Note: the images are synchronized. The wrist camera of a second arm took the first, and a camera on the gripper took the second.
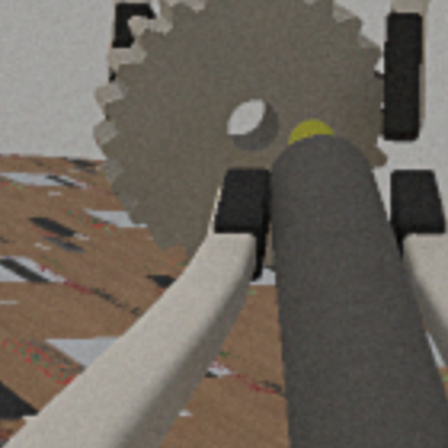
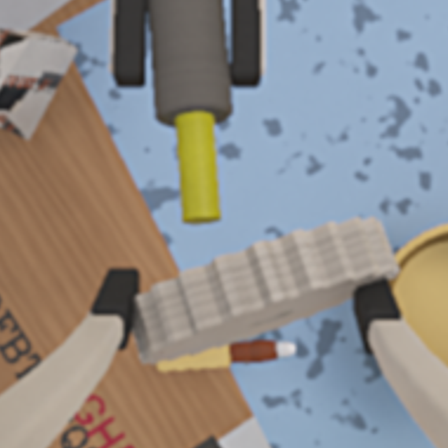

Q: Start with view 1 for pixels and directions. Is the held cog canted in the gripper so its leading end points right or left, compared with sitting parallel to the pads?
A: Right
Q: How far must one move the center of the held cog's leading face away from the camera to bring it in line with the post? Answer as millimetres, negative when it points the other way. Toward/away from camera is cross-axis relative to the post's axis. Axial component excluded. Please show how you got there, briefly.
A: View 1: leading end at (254, 126), post at (312, 142)
View 2: leading end at (253, 267), post at (201, 220)
Let g be the gap along the axis, d the offset away from view 1's camera, and s the offset to the right in view 1
s ≈ -7.9 mm
In view 1 it looks 4.0 mm out along the axis: 0.3 g - 0.95 d - 0.07 s = 4.0
In view 2 it looks 8.4 mm out along the axis: 0.98 g + 0.2 d - 0.03 s = 8.4
Solving: g = 8.5 mm, d = -0.9 mm
So: +0.9
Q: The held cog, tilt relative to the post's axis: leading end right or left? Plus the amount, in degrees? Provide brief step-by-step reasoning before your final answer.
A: Leading end at (254, 126)
10 mm back along its center line: (237, 107)
If it were straight, that would be at (252, 108)
The difference has a component of 15.7 px left
At about 6.57 px/mm, that's 15.7 / 6.57 = 2.4 mm
Its tail end leans asin(2.4 / 10) = 14° that way, so its leading end points right
So: Right, 14 deg
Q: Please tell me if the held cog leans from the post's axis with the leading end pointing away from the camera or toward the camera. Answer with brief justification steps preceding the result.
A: Leading end at (254, 126)
10 mm back along its center line: (237, 107)
If it were straight, that would be at (252, 108)
The difference has a component of 2.9 px toward the camera
At about 6.32 px/mm, that's 2.9 / 6.32 = 0.5 mm
Its tail end leans asin(0.5 / 10) = 3° that way, so its leading end points away from the camera
So: Away
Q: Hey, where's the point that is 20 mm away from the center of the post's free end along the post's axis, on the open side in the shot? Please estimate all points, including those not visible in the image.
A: (304, 104)
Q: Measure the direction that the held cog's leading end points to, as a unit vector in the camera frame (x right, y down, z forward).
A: [0.33, 0.20, -0.92]
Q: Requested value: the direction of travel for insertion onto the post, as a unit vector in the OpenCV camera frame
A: [0.09, 0.19, -0.98]
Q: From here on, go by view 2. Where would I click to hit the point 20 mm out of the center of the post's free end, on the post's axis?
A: (210, 342)
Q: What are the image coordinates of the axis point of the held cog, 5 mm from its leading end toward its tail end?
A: (263, 296)
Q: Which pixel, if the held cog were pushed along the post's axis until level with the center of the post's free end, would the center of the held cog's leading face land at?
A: (249, 217)
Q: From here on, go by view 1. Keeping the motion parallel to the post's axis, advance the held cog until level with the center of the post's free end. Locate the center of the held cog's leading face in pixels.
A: (255, 143)
